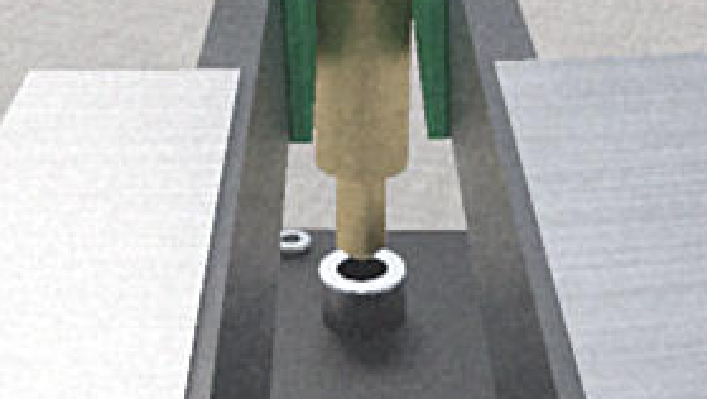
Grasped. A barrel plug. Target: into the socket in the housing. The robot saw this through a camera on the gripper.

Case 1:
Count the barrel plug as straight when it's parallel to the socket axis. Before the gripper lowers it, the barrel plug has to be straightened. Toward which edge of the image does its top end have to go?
Left

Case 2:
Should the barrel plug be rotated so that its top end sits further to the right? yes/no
no

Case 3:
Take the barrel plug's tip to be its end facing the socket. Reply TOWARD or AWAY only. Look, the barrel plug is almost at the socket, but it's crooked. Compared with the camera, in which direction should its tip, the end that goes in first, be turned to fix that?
AWAY

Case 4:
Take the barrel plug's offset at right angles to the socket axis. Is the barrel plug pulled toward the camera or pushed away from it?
pulled
